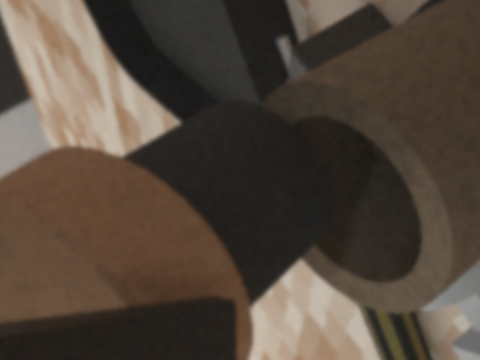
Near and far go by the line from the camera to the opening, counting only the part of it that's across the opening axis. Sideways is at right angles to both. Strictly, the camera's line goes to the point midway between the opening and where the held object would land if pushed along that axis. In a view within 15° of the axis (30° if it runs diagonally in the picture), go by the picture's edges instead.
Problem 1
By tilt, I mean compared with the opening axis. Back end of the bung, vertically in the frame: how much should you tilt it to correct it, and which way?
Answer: 5°, up

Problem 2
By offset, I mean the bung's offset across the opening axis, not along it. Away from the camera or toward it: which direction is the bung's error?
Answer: Away from the camera.

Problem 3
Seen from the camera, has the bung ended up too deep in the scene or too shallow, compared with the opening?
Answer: Too deep

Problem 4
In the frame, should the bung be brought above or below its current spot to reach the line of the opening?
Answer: Below

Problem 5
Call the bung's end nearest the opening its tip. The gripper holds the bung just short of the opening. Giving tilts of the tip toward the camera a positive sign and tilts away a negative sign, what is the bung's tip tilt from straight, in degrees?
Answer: -5°
